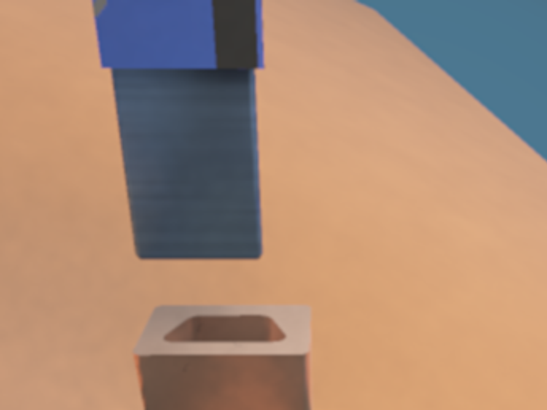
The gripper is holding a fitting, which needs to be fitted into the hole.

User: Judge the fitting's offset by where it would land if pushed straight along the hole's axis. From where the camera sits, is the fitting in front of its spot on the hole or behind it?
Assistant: in front
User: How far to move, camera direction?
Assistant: 4.7 mm away from the camera.
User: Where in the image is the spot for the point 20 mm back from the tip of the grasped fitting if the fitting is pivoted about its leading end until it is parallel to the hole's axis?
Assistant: [180, 51]
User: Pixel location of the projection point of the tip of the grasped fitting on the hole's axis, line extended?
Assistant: [218, 237]
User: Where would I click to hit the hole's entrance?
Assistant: [227, 328]
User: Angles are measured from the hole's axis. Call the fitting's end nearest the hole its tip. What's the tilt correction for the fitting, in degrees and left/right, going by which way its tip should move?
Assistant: 2° right
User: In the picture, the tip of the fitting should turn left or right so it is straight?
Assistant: right
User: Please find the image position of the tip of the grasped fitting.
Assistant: [203, 253]
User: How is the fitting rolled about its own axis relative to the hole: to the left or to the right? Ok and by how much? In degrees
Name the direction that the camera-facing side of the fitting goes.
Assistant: Right, 1°
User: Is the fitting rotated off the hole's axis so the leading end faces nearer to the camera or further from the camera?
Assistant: Nearer
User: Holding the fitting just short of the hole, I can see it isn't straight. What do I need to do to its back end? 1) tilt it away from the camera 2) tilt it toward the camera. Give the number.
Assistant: 2
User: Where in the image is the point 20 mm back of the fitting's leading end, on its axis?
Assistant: [185, 50]
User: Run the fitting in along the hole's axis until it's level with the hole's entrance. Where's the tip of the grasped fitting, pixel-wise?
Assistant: [213, 347]
